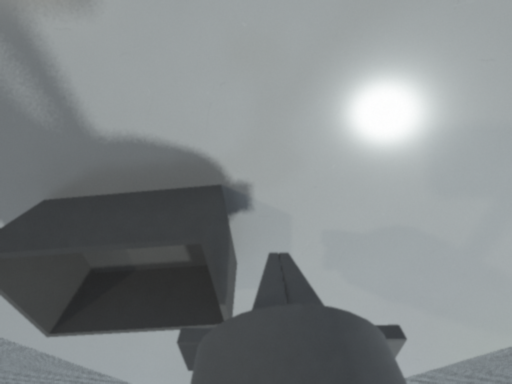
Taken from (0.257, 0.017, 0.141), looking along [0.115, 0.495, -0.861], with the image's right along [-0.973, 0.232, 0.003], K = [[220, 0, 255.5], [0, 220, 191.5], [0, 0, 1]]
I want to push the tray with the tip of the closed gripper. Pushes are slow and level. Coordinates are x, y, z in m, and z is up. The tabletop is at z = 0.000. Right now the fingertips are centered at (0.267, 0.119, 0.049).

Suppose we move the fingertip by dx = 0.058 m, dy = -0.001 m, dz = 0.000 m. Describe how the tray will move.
It slides along with almost no turn.

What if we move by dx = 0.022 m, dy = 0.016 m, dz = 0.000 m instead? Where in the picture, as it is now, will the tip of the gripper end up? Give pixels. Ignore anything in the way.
(249, 282)

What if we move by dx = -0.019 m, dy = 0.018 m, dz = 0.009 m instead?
(316, 286)

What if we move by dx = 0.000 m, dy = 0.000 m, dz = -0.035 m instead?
(274, 222)

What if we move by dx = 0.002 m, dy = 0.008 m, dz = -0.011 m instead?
(275, 255)

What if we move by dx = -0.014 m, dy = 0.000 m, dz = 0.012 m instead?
(306, 272)

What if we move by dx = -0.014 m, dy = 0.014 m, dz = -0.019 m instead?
(300, 249)
